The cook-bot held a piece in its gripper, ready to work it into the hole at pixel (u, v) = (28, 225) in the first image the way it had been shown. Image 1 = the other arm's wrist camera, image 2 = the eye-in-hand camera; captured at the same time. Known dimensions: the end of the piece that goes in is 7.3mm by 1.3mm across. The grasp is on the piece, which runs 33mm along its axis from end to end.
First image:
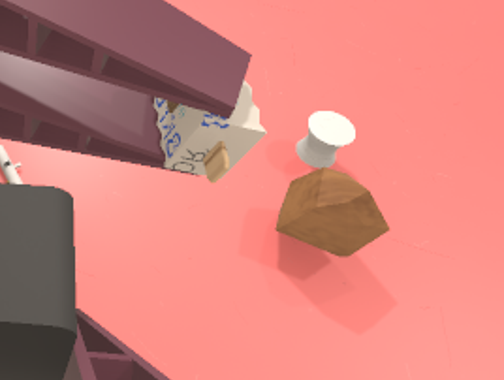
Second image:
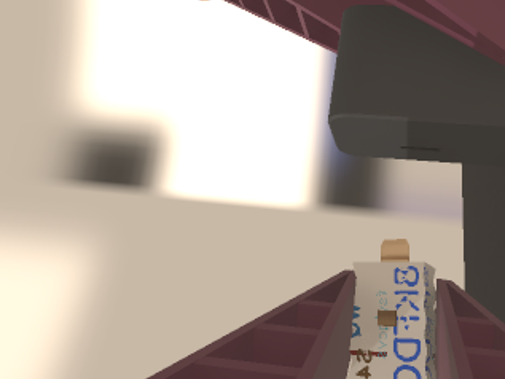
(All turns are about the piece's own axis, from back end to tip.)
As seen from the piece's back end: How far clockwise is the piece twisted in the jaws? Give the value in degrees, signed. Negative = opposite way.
-14
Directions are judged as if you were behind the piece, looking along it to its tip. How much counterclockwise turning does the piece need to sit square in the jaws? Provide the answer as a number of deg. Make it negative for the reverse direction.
-14
